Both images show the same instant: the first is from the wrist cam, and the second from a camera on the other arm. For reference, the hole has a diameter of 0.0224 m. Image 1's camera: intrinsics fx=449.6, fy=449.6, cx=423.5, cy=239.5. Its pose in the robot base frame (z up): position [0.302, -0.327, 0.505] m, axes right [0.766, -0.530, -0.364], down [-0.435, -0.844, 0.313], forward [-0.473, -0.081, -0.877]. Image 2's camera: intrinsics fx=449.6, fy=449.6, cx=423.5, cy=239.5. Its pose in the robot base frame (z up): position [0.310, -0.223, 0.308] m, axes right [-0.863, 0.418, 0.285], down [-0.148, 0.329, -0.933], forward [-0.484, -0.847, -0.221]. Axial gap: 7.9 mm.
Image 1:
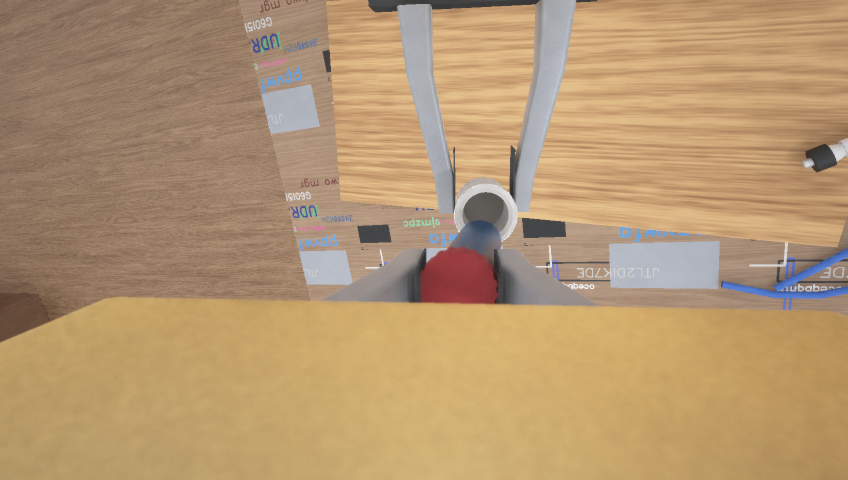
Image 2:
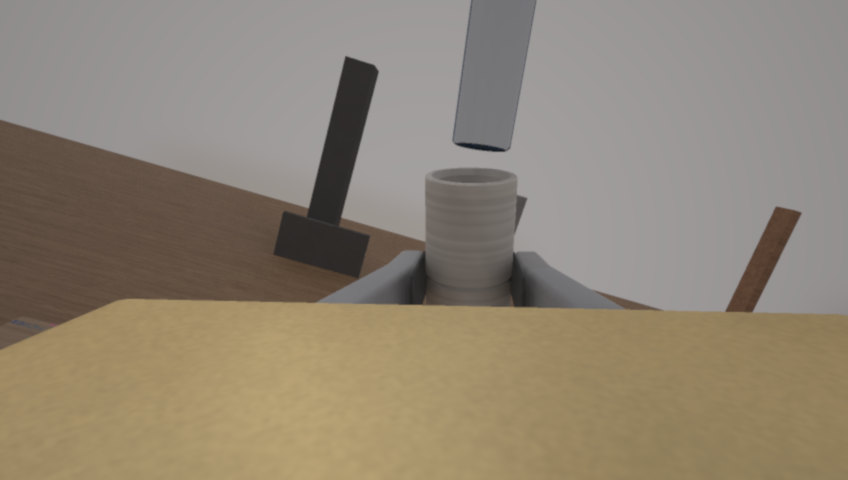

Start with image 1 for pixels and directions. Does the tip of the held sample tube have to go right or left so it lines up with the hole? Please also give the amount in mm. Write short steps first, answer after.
Tip at (479, 241), hole at (485, 215)
Gap along the axis ≈ 7.9 mm
Pushed straight in, it lands at (479, 237)
Its miss has a component of 5.7 px left
Scale that way ≈ 2.06 px/mm
Offset = 5.7 / 2.06 = 2.8 mm
=> right, 2.8 mm
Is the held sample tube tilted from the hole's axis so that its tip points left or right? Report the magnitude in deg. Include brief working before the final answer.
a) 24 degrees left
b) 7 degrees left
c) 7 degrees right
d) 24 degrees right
Tip at (479, 241)
50 mm back along its center line: (466, 269)
If it were straight, that would be at (483, 268)
The difference has a component of 16.8 px left
At about 2.75 px/mm, that's 16.8 / 2.75 = 6.1 mm
Its rear end leans asin(6.1 / 50) = 7° that way, so its tip points right
=> c
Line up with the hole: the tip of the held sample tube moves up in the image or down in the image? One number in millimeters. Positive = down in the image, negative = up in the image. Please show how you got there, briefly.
Tip at (479, 241), hole at (485, 215)
Gap along the axis ≈ 7.9 mm
Pushed straight in, it lands at (479, 237)
Its miss has a component of 22.3 px down in the image
Scale that way ≈ 2.02 px/mm
Offset = 22.3 / 2.02 = 11.0 mm
=> -11.0
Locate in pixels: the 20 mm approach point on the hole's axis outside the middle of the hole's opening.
(487, 222)
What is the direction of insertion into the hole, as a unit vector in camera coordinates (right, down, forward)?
[0.09, -0.20, 0.98]
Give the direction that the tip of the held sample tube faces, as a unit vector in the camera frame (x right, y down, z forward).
[0.21, -0.20, 0.96]
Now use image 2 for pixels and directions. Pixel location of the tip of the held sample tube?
(480, 147)
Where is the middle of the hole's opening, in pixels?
(471, 175)
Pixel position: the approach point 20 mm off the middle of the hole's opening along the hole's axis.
(472, 112)
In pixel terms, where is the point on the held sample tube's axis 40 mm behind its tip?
(500, 21)
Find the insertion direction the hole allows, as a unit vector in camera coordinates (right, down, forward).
[0.01, 0.95, 0.32]
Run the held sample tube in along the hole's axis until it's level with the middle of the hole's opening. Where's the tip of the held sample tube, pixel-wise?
(479, 169)
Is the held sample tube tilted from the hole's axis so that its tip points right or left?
left
